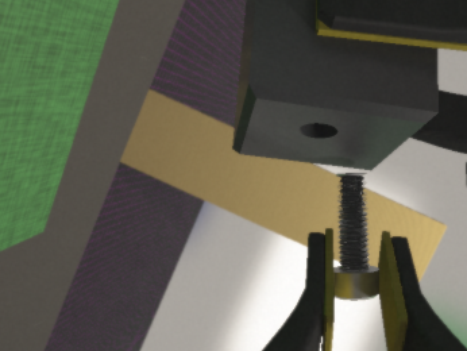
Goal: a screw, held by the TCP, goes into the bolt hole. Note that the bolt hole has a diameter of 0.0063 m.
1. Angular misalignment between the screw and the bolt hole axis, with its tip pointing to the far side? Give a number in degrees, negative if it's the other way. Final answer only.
-18

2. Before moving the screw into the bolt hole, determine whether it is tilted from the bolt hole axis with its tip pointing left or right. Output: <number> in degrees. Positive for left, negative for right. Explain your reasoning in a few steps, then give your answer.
Tip at [351, 173]
20 mm back along its center line: [354, 278]
If it were straight, that would be at [348, 280]
The difference has a component of 7.6 px right
At about 5.47 px/mm, that's 7.6 / 5.47 = 1.4 mm
Its tail end leans asin(1.4 / 20) = 4° that way, so its tip points left
Answer: 4

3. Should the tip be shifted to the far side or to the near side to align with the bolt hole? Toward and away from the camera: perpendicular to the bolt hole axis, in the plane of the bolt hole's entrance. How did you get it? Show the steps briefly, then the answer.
Tip at [351, 173], bolt hole at [318, 131]
Gap along the axis ≈ 2.2 mm
Pushed straight in, it lands at [351, 161]
Its miss has a component of 29.4 px to the far side
Scale that way ≈ 2.04 px/mm
Offset = 29.4 / 2.04 = 14.4 mm
Answer: Near side
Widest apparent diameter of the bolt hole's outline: 39 px
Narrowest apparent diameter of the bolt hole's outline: 15 px
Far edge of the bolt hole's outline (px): [318, 138]
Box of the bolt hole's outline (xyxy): [298, 123, 337, 138]
